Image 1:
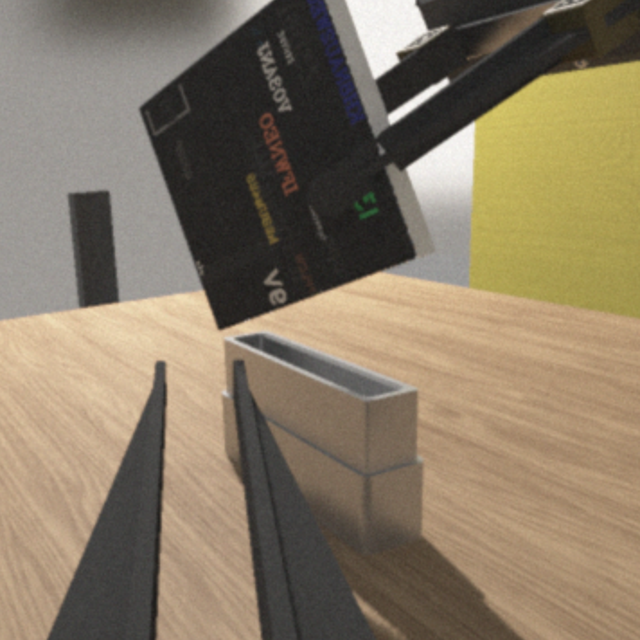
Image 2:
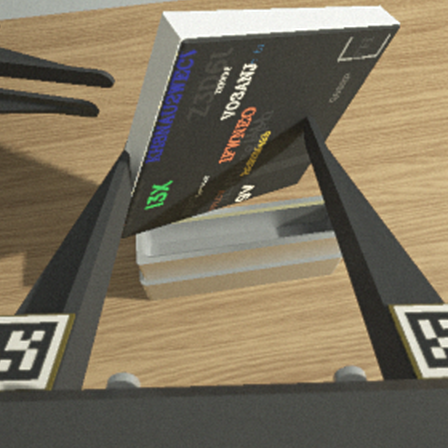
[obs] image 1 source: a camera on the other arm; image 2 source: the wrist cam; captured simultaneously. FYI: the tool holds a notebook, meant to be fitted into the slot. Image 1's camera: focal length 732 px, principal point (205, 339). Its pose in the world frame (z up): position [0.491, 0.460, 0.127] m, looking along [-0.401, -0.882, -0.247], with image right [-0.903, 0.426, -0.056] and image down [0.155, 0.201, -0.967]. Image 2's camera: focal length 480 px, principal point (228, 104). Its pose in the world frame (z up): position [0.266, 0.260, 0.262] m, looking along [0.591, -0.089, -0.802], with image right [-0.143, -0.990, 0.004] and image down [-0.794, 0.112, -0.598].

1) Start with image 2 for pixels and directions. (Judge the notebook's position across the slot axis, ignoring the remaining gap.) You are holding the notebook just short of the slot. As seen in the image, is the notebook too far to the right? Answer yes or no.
No
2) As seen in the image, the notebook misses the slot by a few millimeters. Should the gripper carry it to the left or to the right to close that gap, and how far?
To the right, 13.2 mm
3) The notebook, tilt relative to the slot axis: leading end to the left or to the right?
Left
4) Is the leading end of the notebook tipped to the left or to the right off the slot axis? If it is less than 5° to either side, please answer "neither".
Left
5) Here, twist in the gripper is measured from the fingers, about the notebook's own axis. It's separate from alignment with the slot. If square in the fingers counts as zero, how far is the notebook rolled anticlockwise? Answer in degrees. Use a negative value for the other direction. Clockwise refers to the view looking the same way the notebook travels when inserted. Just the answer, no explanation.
+30
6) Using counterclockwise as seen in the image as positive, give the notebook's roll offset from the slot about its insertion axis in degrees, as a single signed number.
21
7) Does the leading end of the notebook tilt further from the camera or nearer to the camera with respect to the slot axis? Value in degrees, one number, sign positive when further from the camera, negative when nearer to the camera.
-13
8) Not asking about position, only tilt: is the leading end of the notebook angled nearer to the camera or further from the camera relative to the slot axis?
Nearer
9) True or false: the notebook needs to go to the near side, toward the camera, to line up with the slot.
True
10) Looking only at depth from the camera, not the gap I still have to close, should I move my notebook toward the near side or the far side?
Toward the near side.
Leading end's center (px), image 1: (314, 296)
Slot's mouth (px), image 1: (307, 359)
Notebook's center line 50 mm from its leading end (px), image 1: (265, 158)
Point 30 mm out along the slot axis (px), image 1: (305, 278)
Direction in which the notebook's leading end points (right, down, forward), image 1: [0.34, 0.94, 0.00]
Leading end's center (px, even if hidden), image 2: (212, 197)
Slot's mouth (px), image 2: (242, 227)
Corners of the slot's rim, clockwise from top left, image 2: (143, 226), (333, 201), (341, 228), (144, 255)
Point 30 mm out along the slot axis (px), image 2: (244, 198)
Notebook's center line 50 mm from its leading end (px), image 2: (254, 112)
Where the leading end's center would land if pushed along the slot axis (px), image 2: (214, 222)
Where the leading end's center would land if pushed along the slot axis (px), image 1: (316, 369)
